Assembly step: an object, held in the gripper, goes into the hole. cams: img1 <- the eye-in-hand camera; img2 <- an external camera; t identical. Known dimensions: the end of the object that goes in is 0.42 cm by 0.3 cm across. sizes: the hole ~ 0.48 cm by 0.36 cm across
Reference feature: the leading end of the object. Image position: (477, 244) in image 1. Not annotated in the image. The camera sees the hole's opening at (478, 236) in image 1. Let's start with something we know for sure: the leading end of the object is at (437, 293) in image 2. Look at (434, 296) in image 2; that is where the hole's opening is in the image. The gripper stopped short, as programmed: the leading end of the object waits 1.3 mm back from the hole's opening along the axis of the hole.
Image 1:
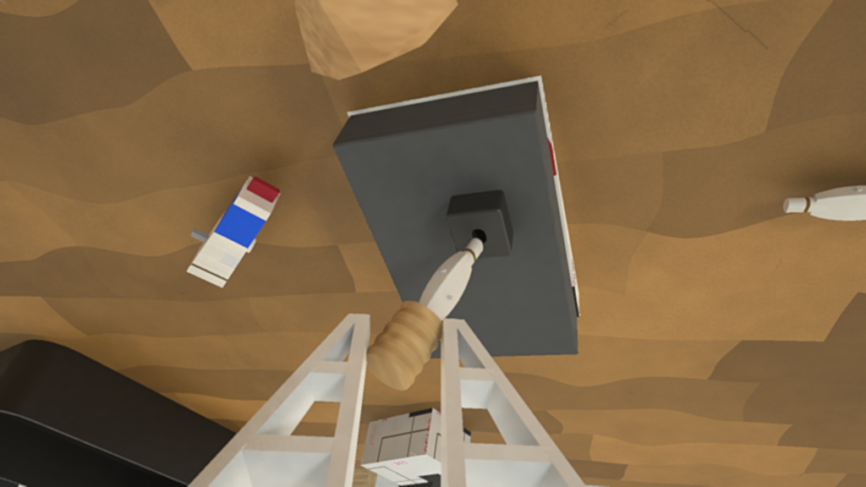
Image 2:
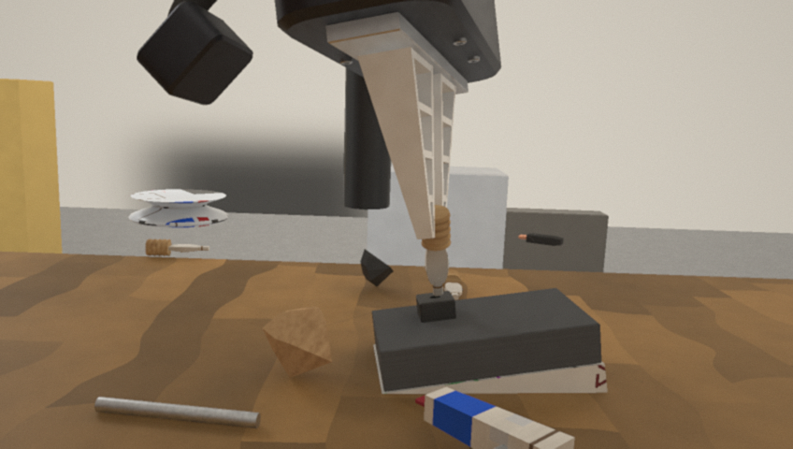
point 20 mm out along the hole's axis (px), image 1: (469, 294)
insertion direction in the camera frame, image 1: [0.17, -0.64, 0.75]
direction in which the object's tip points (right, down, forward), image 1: [0.51, -0.63, 0.59]
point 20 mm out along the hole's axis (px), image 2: (430, 251)
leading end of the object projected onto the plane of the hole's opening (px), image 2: (438, 296)
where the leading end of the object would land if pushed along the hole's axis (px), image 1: (478, 240)

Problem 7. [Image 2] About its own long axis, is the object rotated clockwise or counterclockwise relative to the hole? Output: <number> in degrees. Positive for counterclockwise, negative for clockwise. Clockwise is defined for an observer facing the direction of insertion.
-2

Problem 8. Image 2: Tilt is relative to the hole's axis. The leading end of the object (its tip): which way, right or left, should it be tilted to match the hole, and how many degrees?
Right, 2°

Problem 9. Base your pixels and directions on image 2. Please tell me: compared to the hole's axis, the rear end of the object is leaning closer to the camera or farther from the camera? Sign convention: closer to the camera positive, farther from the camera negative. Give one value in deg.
21

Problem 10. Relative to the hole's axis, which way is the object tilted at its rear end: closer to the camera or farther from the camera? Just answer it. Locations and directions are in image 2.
closer

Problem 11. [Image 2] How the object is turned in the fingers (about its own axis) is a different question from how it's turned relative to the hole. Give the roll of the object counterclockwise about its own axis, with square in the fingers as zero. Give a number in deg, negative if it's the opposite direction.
20

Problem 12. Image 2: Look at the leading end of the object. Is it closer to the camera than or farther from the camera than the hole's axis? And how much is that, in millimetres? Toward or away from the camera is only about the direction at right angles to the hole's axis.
0 mm

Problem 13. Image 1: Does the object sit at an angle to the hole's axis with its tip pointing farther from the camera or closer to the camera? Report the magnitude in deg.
closer, 7°

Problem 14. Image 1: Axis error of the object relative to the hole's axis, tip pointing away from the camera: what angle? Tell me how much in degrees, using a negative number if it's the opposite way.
-7

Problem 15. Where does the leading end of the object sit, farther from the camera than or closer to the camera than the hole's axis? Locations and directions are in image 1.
farther

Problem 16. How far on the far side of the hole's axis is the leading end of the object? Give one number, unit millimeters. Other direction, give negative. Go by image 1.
1
